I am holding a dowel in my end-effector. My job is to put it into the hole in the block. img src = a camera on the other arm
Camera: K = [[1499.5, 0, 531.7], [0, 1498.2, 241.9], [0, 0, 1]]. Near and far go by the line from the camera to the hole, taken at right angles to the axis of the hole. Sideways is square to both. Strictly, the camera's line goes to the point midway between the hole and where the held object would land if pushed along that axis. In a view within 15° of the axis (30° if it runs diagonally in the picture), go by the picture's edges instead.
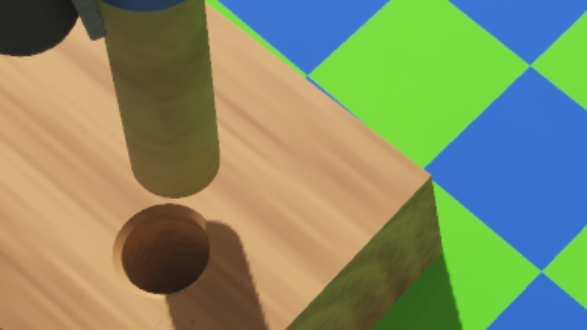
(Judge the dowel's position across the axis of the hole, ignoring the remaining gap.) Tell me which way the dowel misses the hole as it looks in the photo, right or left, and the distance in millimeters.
Right, 8 millimeters
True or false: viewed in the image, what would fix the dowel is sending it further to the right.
False
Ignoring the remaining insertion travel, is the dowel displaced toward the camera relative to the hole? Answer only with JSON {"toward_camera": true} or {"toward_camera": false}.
{"toward_camera": false}
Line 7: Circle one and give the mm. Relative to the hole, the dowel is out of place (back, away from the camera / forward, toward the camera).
Back, away from the camera, 7 mm
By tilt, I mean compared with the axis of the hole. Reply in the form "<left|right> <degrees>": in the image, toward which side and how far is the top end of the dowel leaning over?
right 9
